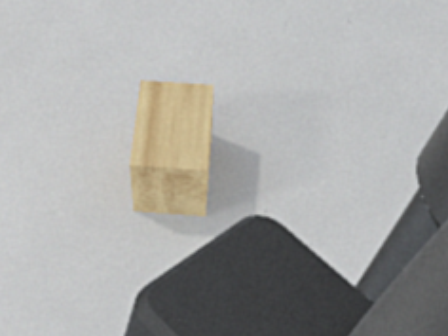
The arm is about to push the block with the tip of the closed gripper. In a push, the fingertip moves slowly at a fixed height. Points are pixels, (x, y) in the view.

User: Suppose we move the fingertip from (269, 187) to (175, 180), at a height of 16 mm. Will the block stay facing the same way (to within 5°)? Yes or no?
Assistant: No
